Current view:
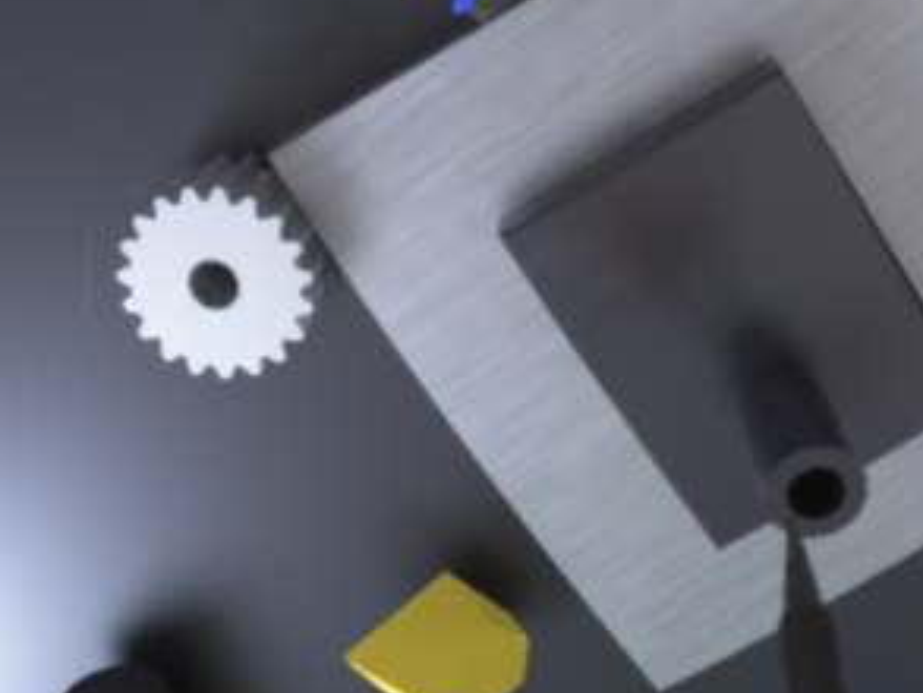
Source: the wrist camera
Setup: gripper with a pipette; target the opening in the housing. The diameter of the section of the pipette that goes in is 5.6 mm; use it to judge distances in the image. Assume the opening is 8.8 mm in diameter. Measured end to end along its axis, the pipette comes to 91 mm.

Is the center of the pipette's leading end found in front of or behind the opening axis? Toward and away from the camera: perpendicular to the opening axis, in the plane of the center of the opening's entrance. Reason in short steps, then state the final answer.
Leading end at (791, 520), opening at (816, 493)
Gap along the axis ≈ 7.6 mm
Pushed straight in, it lands at (782, 494)
Its miss has a component of 10.6 px toward the viewer
Scale that way ≈ 5.93 px/mm
Offset = 10.6 / 5.93 = 1.8 mm
Answer: in front

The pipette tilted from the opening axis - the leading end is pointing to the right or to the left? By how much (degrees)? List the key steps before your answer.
Leading end at (791, 520)
30 mm back along its center line: (807, 637)
If it were straight, that would be at (834, 639)
The difference has a component of 24.7 px to the left
At about 8.69 px/mm, that's 24.7 / 8.69 = 2.8 mm
Its tail end leans asin(2.8 / 30) = 5° that way, so its leading end points to the right
Answer: right, 5°

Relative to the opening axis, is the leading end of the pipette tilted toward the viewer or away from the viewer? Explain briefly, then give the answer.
Leading end at (791, 520)
30 mm back along its center line: (807, 637)
If it were straight, that would be at (834, 639)
The difference has a component of 10.7 px toward the viewer
At about 6.65 px/mm, that's 10.7 / 6.65 = 1.6 mm
Its tail end leans asin(1.6 / 30) = 3° that way, so its leading end points away from the viewer
Answer: away

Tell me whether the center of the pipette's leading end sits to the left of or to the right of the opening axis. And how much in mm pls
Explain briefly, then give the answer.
Leading end at (791, 520), opening at (816, 493)
Gap along the axis ≈ 7.6 mm
Pushed straight in, it lands at (782, 494)
Its miss has a component of 32.1 px to the left
Scale that way ≈ 7.11 px/mm
Offset = 32.1 / 7.11 = 4.5 mm
Answer: left, 4.5 mm
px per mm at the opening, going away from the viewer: 5.9
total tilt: 6°
